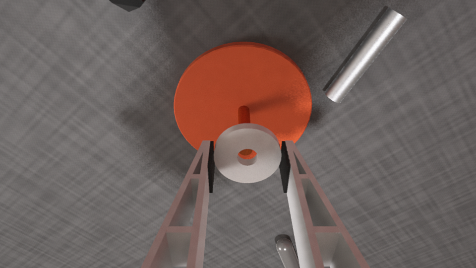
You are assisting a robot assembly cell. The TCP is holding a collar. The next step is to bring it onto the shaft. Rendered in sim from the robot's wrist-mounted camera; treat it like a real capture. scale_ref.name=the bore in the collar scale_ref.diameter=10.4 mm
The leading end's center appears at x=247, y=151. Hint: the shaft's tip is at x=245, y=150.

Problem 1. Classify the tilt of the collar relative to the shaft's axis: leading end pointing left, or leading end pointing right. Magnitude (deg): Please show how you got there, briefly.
Leading end at x=247, y=151
10 mm back along its center line: x=247, y=163
If it were straight, that would be at x=247, y=164
The difference has a component of 0.2 px left
At about 2.07 px/mm, that's 0.2 / 2.07 = 0.1 mm
Its tail end leans asin(0.1 / 10) = 1° that way, so its leading end points right
Answer: Right, 1°
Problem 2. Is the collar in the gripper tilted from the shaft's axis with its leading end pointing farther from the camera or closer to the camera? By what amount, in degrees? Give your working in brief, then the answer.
Leading end at x=247, y=151
10 mm back along its center line: x=247, y=163
If it were straight, that would be at x=247, y=164
The difference has a component of 0.9 px closer to the camera
At about 1.57 px/mm, that's 0.9 / 1.57 = 0.6 mm
Its tail end leans asin(0.6 / 10) = 3° that way, so its leading end points farther from the camera
Answer: Farther, 3°
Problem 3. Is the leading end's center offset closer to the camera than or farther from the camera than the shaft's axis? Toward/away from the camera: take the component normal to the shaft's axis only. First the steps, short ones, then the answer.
Leading end at x=247, y=151, shaft at x=245, y=150
Gap along the axis ≈ 11.2 mm
Pushed straight on, it lands at x=246, y=138
Its miss has a component of 11.7 px closer to the camera
Scale that way ≈ 1.45 px/mm
Offset = 11.7 / 1.45 = 8.1 mm
Answer: Closer
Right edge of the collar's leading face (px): x=280, y=149
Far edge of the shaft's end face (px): x=245, y=155
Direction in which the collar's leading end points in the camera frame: [0.01, -0.54, 0.84]
